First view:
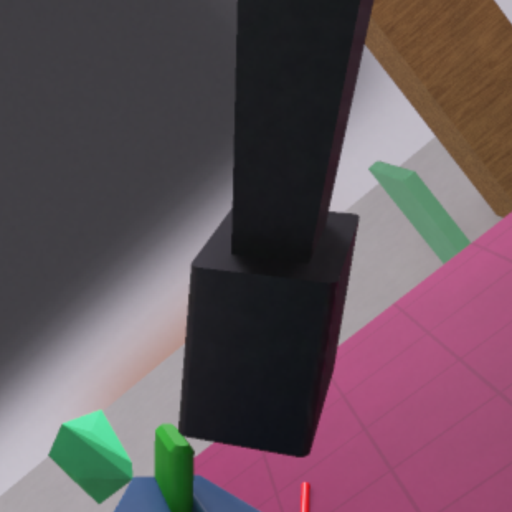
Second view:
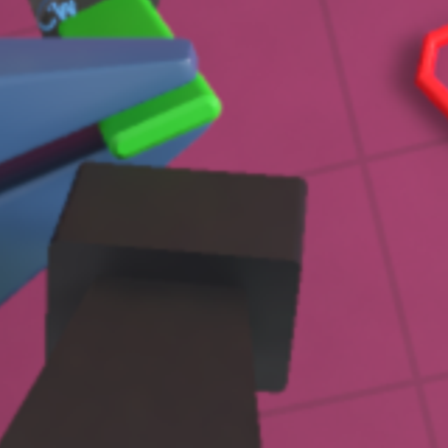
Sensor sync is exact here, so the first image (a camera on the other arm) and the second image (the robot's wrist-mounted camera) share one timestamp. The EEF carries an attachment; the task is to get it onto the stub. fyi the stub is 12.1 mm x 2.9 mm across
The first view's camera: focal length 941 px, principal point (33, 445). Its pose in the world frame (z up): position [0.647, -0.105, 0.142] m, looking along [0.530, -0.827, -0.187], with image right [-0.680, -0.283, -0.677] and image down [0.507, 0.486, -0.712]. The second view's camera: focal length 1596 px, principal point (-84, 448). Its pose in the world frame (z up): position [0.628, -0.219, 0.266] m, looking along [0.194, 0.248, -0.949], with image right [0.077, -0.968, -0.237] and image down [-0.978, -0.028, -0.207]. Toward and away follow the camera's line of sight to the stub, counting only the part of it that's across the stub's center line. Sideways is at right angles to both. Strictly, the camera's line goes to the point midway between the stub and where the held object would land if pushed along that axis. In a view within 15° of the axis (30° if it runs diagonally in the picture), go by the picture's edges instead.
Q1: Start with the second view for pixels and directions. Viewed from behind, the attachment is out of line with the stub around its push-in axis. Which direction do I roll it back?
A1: Counterclockwise
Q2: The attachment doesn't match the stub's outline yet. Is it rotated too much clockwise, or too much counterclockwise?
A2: It's rotated too much clockwise.
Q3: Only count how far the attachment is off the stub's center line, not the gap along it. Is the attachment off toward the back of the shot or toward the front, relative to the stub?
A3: Toward the back
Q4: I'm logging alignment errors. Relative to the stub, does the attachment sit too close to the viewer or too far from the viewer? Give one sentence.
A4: It sits too far from the viewer.
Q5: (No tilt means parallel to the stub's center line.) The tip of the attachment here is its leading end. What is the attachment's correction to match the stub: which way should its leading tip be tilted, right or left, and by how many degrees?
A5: Left, 15 degrees
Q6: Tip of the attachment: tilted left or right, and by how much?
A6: Right by 15°
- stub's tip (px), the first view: (174, 434)
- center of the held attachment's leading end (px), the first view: (260, 400)
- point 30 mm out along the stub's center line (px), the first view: (180, 168)
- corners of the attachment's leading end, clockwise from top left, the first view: (221, 351), (334, 368), (308, 460), (175, 436)
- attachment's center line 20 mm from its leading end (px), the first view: (281, 230)
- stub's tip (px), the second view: (165, 129)
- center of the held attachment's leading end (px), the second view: (186, 230)
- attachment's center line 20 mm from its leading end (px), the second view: (167, 322)
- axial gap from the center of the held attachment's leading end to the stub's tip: 4.3 mm
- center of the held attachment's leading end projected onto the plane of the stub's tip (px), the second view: (180, 217)
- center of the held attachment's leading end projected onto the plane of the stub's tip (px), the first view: (258, 436)
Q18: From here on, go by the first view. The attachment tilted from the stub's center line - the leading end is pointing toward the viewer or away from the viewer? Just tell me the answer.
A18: away
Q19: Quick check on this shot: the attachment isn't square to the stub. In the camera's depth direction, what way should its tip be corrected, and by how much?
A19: Toward the camera, 15°
